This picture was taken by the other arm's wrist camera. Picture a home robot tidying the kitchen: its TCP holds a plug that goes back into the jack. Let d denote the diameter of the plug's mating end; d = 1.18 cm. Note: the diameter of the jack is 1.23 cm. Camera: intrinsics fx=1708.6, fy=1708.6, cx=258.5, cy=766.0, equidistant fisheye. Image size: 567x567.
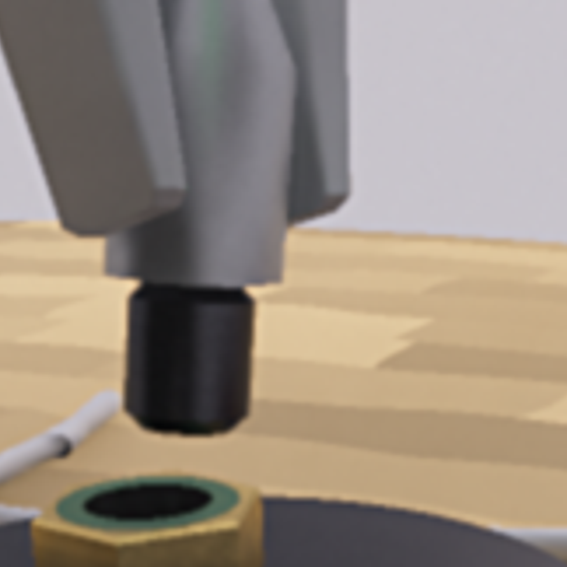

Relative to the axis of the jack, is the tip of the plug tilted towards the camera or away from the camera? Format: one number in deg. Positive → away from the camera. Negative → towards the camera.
-5

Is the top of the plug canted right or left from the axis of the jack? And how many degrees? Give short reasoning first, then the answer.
Tip at (185, 429)
30 mm back along its center line: (202, 103)
If it were straight, that would be at (169, 104)
The difference has a component of 33.7 px right
At about 11.34 px/mm, that's 33.7 / 11.34 = 3.0 mm
Its top leans asin(3.0 / 30) = 6° that way, so its tip points left
Final answer: 6° right

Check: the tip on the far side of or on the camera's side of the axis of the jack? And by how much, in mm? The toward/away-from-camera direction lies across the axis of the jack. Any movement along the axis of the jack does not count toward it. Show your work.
Tip at (185, 429), jack at (147, 501)
Gap along the axis ≈ 6.9 mm
Pushed straight in, it lands at (189, 501)
Its miss has a component of 1.8 px towards the camera
Scale that way ≈ 3.1 px/mm
Offset = 1.8 / 3.1 = 0.6 mm
Final answer: 0.6 mm to the camera's side

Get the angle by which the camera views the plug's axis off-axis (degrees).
81

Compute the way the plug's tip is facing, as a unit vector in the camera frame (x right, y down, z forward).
[-0.06, 0.94, 0.35]

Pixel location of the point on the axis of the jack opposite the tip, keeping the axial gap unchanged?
(143, 430)
